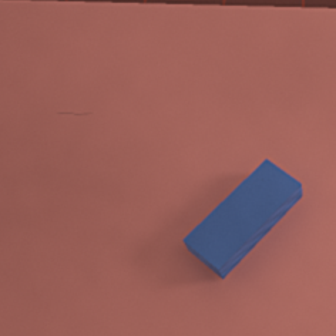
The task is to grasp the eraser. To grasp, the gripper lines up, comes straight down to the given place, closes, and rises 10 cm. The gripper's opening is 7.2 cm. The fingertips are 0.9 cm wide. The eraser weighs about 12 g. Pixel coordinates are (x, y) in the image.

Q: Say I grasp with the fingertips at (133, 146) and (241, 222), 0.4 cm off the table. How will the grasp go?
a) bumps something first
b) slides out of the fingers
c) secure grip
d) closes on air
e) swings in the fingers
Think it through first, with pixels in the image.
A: Way in: a finger hits the eraser at (238, 222).
Answer: a
